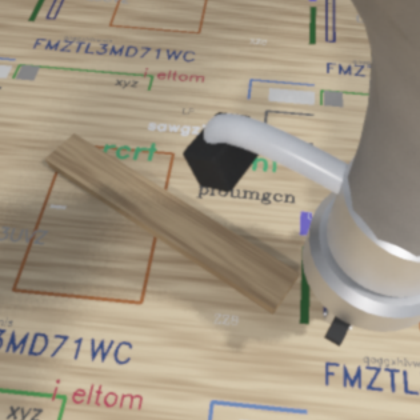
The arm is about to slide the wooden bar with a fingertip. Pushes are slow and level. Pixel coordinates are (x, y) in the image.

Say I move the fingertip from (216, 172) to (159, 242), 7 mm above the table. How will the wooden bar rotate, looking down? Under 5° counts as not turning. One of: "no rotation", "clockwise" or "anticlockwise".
clockwise

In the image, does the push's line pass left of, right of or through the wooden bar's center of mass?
Right of it

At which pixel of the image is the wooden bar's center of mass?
(164, 216)
